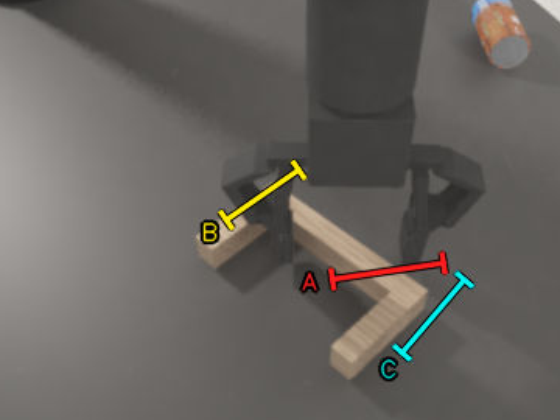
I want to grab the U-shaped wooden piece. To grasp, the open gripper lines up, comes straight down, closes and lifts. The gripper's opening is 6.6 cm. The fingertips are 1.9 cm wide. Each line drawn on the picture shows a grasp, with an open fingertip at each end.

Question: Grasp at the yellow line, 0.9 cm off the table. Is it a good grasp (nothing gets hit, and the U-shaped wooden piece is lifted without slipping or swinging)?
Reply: No
